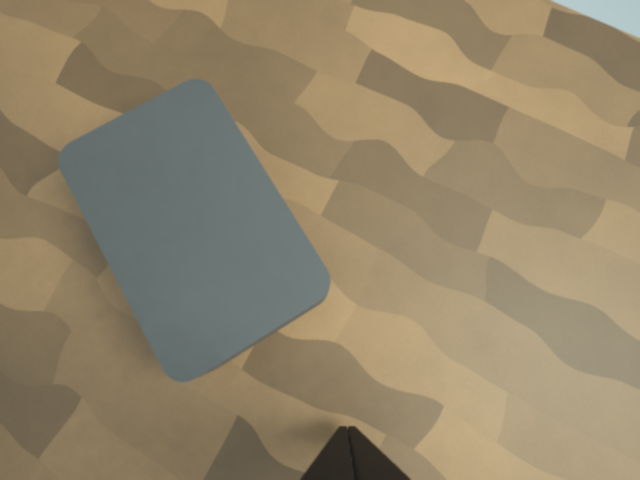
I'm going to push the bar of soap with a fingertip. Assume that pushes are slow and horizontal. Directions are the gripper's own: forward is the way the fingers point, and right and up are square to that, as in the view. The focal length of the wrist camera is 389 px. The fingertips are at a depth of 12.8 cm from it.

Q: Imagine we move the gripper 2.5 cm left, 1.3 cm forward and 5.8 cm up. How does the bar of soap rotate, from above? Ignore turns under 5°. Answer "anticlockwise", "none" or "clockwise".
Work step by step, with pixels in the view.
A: The push goes from (346, 440) to (277, 261).
In the view, it goes mostly up.
The center of mass is at (201, 227). Projected to the push's height, it's at (207, 231).
The push's line passes right of the center of mass.
Pushing up, right of the center of mass, turns it counterclockwise.
Answer: anticlockwise

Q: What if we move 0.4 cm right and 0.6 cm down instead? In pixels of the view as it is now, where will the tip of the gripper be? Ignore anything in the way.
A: (358, 458)

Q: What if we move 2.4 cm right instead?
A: (421, 440)
